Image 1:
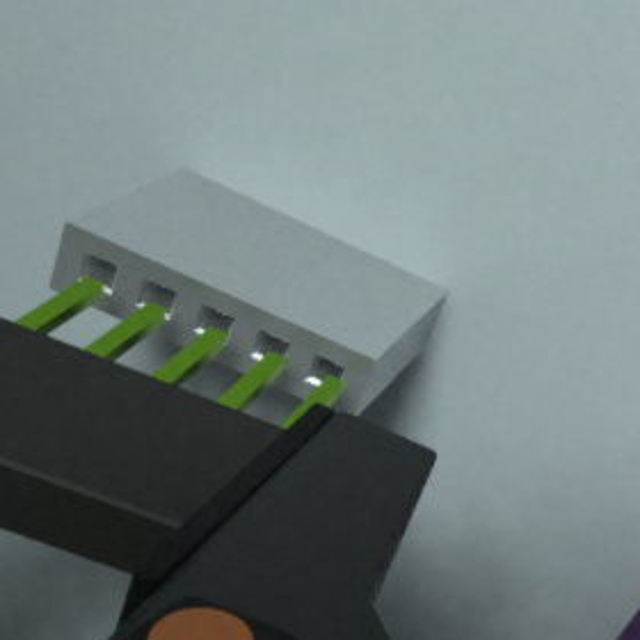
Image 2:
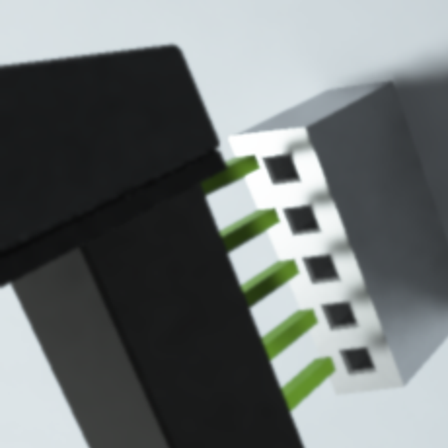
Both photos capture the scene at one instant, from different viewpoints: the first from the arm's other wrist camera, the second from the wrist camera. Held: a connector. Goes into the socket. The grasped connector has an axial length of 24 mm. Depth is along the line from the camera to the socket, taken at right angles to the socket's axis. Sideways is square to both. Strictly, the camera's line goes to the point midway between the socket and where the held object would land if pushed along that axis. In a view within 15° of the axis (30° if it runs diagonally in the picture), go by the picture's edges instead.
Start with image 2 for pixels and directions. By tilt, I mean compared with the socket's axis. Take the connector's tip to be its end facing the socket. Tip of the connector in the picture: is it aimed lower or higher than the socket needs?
lower

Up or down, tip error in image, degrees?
Down 2°

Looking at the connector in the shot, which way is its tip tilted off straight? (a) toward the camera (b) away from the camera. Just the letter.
b

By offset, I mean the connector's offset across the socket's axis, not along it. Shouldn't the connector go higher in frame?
No

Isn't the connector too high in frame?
Yes
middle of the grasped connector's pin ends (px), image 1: (217, 337)
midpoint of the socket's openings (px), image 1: (214, 324)
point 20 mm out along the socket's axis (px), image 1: (50, 436)
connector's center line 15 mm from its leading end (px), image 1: (106, 430)
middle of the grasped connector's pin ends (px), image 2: (289, 266)
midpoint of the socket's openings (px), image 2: (321, 268)
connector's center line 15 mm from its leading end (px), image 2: (185, 337)
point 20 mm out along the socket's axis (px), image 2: (183, 377)
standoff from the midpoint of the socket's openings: 3 mm
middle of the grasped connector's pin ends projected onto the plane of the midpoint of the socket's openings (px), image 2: (305, 254)
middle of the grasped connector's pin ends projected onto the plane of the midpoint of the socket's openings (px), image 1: (235, 324)
